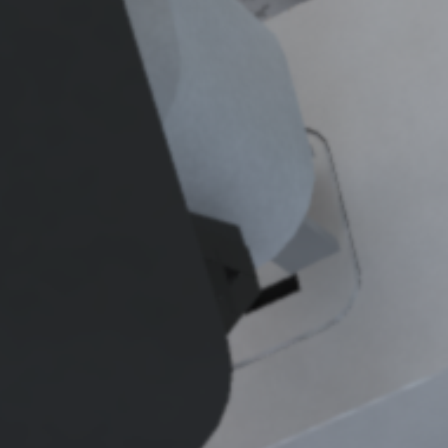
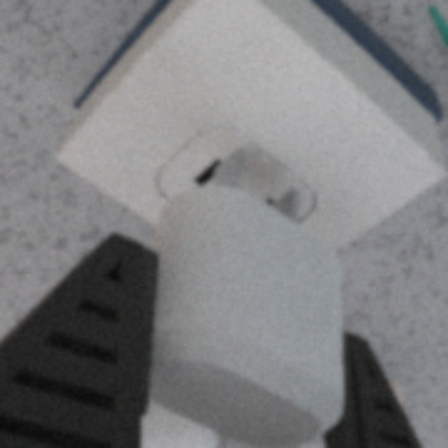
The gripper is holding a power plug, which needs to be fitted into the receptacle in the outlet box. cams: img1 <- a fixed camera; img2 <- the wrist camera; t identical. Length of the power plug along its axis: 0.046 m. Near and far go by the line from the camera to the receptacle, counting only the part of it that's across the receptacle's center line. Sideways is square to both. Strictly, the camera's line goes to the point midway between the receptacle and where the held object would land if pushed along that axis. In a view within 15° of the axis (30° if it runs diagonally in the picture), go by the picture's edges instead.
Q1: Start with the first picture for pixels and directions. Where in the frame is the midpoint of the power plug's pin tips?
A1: (303, 210)
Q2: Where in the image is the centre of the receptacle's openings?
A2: (260, 246)
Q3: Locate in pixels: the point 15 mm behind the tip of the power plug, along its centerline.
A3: (233, 157)
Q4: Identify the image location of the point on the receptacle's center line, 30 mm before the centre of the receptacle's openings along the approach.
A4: (113, 131)
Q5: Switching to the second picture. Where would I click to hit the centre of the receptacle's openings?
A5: (235, 192)
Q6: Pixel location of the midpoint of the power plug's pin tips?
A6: (258, 178)
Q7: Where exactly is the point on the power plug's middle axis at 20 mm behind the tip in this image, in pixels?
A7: (249, 262)
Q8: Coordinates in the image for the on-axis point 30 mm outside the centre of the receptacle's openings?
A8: (217, 318)
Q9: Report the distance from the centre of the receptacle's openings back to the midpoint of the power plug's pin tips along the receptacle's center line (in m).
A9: 0.0023
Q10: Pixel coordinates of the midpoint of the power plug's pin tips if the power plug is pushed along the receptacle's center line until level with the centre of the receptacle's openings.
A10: (259, 170)
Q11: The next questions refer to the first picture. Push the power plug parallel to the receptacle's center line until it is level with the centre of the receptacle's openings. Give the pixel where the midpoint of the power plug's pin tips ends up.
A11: (313, 218)
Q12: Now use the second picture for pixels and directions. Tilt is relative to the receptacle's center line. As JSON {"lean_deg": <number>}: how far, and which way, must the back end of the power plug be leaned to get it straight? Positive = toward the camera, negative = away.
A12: {"lean_deg": 1.7}
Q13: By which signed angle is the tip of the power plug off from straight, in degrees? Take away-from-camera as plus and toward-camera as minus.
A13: -1.7°
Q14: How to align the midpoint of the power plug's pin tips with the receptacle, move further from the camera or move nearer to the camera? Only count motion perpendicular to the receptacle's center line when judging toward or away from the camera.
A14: further
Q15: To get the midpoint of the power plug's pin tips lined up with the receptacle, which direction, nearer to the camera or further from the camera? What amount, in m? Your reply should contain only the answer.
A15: 0.0058 m further
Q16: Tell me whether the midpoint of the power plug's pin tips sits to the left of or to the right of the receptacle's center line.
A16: right
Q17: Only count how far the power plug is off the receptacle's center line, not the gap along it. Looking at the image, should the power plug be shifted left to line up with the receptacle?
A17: Yes
